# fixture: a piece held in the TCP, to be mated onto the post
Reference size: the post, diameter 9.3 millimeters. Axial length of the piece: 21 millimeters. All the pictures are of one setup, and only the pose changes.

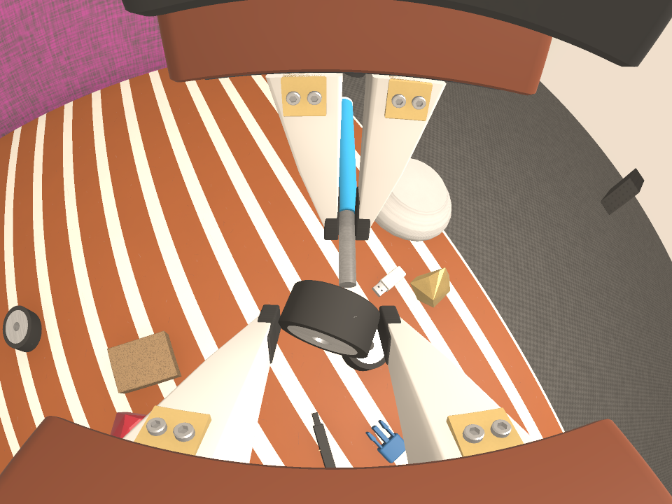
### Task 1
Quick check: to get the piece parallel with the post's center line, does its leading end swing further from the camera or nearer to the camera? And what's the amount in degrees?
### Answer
3° nearer

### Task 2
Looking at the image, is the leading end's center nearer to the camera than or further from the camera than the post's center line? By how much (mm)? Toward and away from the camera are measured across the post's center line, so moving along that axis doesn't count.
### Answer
5.7 mm nearer
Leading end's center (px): (336, 302)
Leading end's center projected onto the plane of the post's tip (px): (336, 281)

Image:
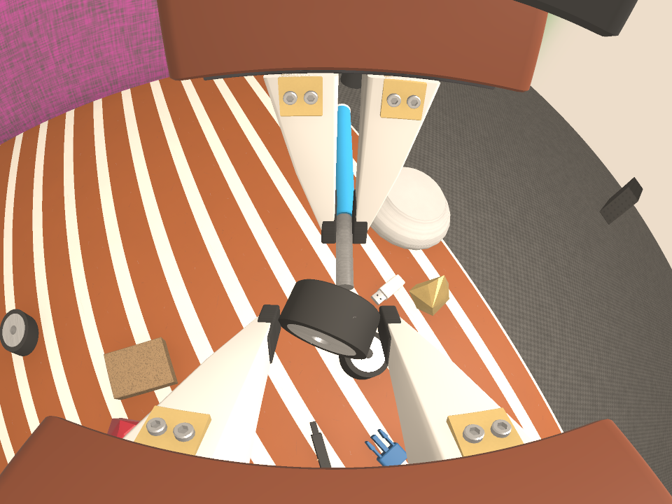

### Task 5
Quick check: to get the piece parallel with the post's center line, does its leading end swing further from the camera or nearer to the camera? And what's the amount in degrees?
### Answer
1° nearer

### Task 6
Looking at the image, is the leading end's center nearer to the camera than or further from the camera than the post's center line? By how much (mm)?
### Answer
4.4 mm nearer
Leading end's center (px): (337, 302)
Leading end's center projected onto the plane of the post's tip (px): (337, 284)

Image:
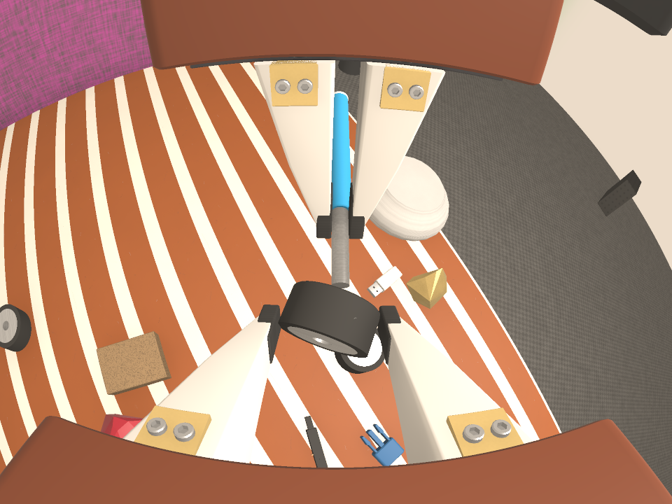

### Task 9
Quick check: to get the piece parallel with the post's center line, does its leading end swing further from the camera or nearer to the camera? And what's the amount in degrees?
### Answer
1° nearer

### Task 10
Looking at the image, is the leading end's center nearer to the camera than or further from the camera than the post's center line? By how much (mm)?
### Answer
1.8 mm further
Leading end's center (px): (336, 301)
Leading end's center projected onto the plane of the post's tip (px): (336, 286)

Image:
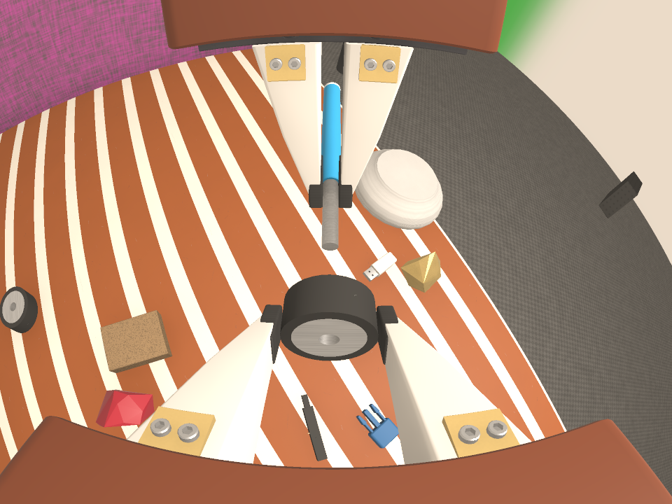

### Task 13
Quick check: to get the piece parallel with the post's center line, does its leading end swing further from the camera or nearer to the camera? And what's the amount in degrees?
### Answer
19° nearer

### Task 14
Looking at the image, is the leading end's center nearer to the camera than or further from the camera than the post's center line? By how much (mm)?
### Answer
1.4 mm further
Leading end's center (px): (329, 303)
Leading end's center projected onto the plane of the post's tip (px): (330, 247)

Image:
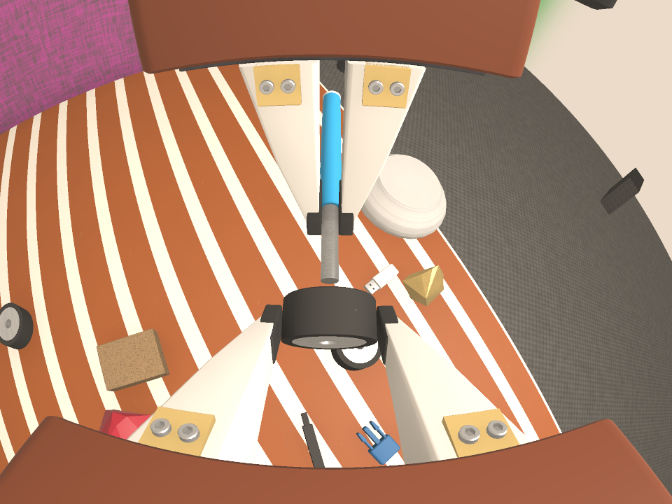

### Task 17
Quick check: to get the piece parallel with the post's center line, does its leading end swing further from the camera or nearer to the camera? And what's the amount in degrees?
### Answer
0°

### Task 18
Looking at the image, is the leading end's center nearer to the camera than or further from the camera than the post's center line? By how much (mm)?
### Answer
0.0 mm
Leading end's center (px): (329, 300)
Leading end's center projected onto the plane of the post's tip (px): (329, 281)

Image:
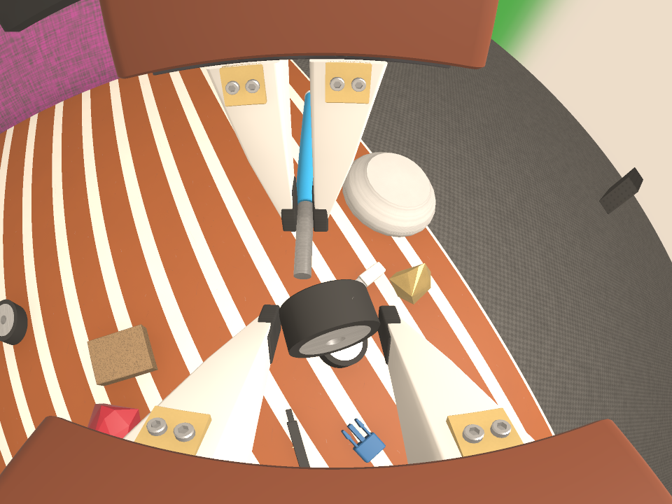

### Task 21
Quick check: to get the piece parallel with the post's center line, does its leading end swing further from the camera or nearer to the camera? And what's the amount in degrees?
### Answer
7° nearer
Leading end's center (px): (322, 302)
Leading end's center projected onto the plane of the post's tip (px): (323, 276)

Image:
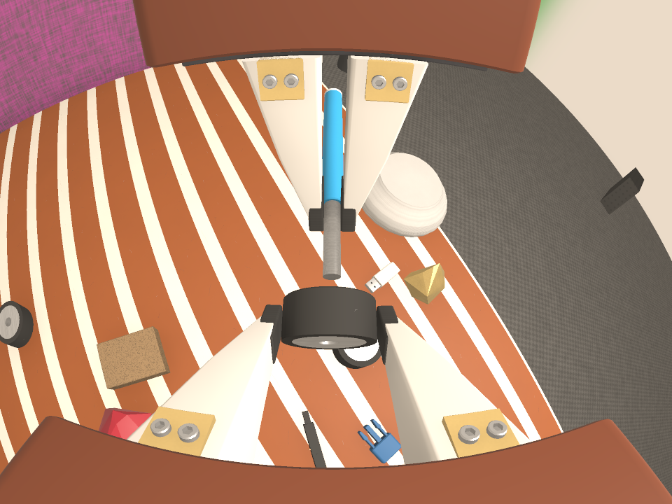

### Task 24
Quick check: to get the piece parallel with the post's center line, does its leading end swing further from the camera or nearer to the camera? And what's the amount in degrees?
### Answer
0°

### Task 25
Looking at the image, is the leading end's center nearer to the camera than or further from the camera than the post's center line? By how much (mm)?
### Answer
1.3 mm further
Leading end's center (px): (329, 300)
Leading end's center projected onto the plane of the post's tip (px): (329, 277)

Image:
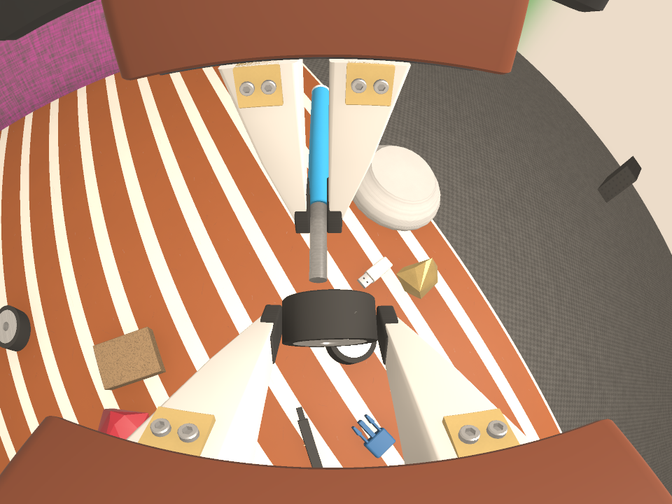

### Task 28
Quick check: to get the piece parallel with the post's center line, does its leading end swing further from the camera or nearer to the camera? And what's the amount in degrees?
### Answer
2° further

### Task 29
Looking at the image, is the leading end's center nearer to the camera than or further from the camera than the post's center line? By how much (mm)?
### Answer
0.4 mm nearer
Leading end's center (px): (328, 300)
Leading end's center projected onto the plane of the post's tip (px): (328, 279)
